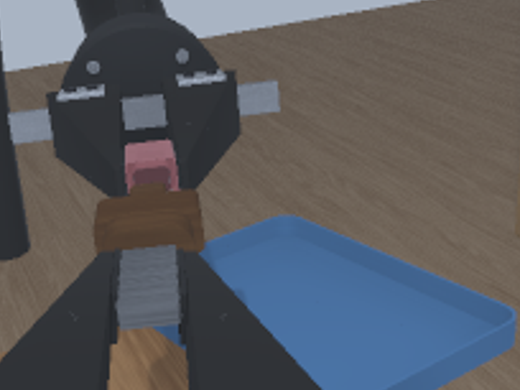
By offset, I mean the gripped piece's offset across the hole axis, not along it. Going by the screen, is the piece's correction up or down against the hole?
The correction is down on the screen.
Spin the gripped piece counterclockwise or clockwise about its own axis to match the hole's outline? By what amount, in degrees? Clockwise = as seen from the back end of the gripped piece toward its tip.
0°
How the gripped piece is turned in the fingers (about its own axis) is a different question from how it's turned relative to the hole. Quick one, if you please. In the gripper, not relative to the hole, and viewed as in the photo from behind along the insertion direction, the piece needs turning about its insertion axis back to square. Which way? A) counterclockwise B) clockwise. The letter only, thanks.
B
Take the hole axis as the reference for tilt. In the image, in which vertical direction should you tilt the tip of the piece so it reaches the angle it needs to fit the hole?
Down
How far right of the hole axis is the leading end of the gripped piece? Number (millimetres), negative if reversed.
-1.6
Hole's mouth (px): (153, 185)
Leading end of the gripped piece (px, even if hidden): (149, 200)
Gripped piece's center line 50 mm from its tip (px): (148, 290)
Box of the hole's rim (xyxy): [133, 166, 172, 204]
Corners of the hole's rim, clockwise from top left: (133, 170), (168, 166), (172, 200), (137, 204)
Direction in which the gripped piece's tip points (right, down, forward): [0.01, -0.37, 0.93]
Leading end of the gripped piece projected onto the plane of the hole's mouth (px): (146, 176)
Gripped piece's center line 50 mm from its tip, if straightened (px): (156, 272)
